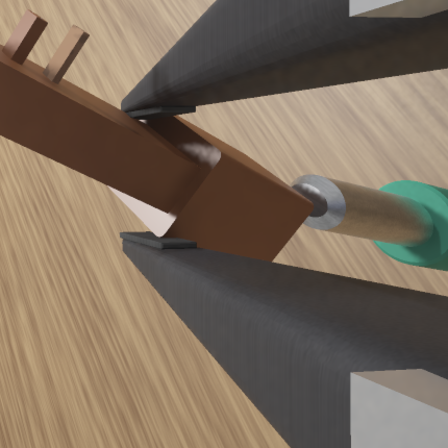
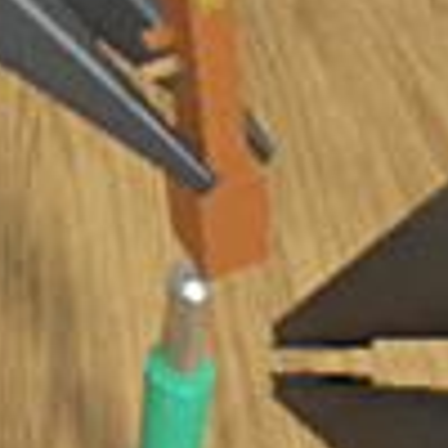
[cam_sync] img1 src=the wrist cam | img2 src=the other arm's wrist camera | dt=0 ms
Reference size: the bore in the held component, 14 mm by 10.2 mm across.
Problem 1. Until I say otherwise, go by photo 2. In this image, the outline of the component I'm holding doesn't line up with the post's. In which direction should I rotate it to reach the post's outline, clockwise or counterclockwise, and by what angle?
Counterclockwise, 3°.
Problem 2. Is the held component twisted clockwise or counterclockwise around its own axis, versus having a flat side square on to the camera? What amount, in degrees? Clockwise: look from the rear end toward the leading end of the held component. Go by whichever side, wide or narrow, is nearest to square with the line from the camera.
counterclockwise, 22°
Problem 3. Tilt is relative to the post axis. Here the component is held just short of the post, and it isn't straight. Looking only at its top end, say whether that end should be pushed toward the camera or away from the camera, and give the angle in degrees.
Away from the camera, 7°
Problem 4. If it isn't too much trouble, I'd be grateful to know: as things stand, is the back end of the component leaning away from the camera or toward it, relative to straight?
Toward
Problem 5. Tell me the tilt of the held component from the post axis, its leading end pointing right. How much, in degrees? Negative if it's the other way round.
+9
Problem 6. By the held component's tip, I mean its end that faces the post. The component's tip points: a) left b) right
b
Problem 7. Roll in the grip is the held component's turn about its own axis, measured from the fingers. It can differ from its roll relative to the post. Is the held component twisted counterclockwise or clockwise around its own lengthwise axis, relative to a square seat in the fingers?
clockwise
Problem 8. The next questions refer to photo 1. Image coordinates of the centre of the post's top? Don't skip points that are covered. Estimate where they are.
[307, 200]
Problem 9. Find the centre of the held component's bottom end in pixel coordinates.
[249, 214]
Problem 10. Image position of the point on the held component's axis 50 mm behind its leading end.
[41, 108]
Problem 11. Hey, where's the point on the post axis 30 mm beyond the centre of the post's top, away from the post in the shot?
[184, 173]
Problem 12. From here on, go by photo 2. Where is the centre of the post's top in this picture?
[189, 272]
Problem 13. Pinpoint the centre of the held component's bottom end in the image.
[220, 243]
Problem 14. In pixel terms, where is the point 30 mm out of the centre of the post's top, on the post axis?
[201, 165]
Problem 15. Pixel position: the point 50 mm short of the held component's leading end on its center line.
[201, 61]
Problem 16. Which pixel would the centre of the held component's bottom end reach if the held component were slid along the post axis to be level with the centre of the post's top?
[216, 273]
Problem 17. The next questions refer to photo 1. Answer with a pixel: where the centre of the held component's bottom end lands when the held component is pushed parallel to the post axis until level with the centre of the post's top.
[283, 220]
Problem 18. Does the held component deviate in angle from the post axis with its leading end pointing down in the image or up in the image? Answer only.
down
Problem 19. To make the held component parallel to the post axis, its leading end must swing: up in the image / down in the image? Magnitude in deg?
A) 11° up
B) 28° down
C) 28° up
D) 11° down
A
